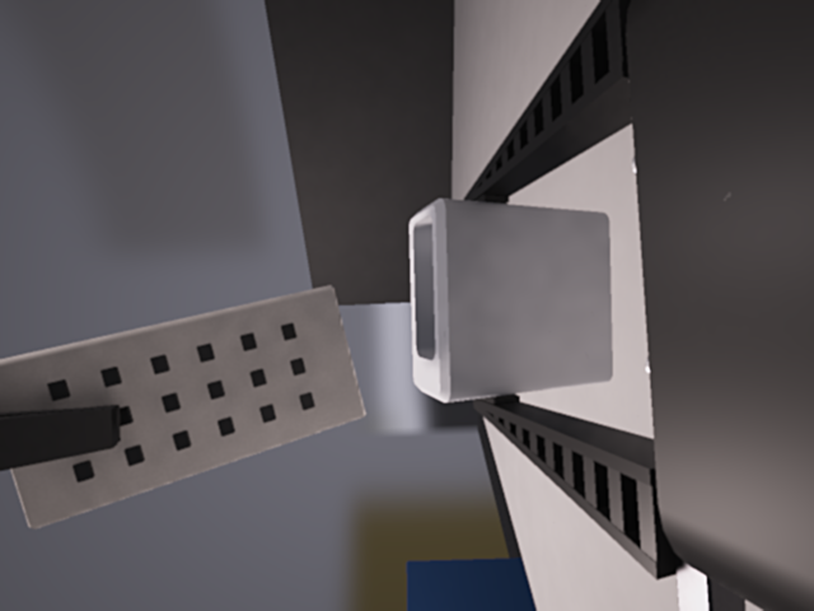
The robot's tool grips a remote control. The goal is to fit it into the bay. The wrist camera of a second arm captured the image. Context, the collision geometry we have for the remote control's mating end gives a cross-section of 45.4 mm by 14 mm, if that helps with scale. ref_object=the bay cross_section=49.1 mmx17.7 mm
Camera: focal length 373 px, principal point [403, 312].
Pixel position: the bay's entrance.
[423, 289]

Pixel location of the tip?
[346, 349]

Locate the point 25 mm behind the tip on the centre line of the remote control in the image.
[272, 370]

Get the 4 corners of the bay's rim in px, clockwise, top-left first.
[412, 224], [431, 212], [435, 362], [415, 356]

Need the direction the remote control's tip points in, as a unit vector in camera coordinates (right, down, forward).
[0.92, -0.24, 0.30]

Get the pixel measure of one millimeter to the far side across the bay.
1.1

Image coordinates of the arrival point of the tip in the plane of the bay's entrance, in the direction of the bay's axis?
[417, 345]

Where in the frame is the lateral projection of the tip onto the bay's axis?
[349, 289]

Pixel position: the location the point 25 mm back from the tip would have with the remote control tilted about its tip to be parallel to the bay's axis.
[270, 354]

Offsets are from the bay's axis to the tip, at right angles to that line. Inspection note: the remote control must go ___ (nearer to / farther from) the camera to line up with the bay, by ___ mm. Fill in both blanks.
Nearer to, 8 mm

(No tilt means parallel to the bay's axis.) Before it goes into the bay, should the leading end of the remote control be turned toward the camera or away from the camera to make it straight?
away

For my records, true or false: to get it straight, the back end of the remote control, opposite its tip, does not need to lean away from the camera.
True

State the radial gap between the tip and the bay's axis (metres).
0.022
